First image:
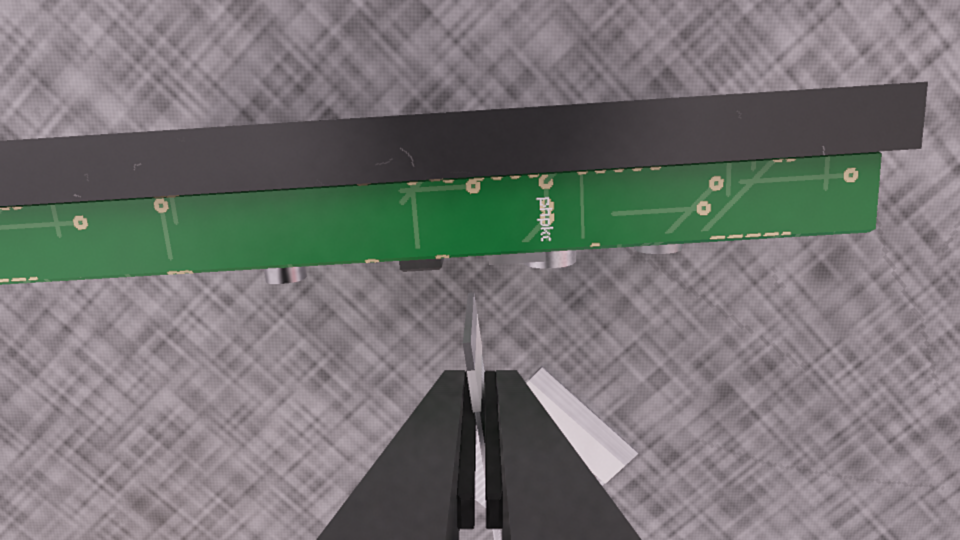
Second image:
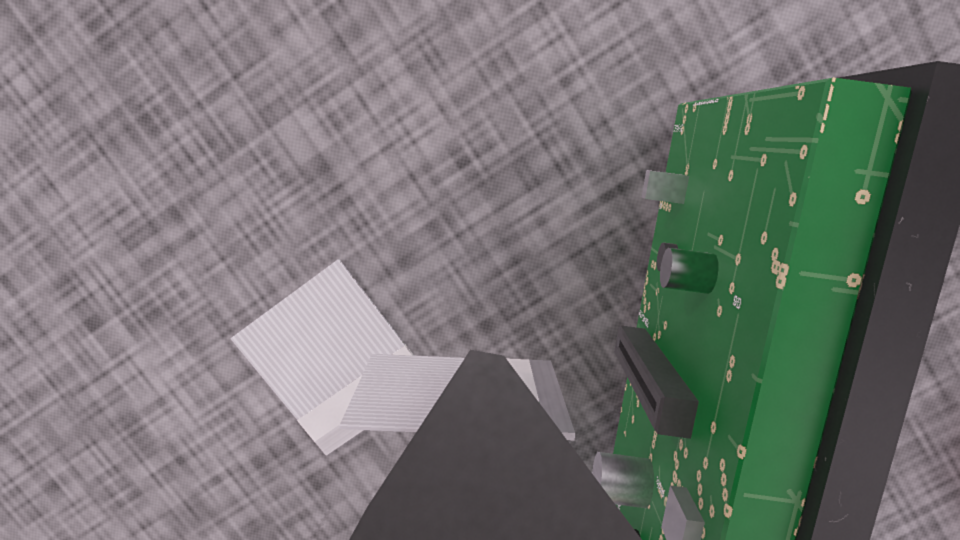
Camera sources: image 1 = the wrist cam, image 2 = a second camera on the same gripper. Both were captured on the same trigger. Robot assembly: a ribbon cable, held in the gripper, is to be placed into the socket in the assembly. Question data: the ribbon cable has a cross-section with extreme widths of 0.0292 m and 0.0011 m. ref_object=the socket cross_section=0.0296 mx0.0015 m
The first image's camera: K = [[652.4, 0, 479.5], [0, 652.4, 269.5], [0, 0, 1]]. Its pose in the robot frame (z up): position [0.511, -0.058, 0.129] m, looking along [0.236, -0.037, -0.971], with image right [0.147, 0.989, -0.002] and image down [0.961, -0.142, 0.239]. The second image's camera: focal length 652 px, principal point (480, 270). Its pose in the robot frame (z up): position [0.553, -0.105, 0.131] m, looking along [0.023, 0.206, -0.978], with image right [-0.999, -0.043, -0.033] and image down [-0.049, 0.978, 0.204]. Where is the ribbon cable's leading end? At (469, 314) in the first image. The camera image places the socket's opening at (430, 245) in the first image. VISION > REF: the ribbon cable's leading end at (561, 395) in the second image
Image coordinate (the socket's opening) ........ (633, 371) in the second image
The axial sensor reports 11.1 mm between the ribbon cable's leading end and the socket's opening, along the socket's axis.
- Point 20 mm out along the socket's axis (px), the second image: (510, 354)
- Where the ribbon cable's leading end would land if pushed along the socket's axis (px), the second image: (629, 404)
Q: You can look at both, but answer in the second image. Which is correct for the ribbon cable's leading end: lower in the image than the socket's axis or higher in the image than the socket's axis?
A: Lower
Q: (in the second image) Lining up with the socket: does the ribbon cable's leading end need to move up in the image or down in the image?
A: Up
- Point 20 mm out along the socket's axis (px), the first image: (440, 366)
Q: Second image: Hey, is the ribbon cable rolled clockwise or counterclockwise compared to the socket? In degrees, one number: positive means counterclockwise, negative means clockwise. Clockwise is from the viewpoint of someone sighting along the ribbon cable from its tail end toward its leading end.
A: 0.0
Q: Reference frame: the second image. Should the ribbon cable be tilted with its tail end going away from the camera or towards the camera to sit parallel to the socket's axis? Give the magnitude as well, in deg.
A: Away, 0.7°
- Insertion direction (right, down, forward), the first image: [-0.06, -0.97, -0.24]
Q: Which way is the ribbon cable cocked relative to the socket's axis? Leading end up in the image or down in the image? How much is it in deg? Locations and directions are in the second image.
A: Up, 5.0°
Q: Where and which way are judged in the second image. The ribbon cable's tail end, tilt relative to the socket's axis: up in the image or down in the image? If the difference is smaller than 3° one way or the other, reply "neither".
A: Down
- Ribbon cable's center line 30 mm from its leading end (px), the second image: (374, 386)
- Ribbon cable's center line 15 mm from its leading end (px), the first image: (482, 403)
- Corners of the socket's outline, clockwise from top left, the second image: (618, 338), (655, 404), (653, 414), (617, 346)
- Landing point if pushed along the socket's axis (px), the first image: (464, 244)
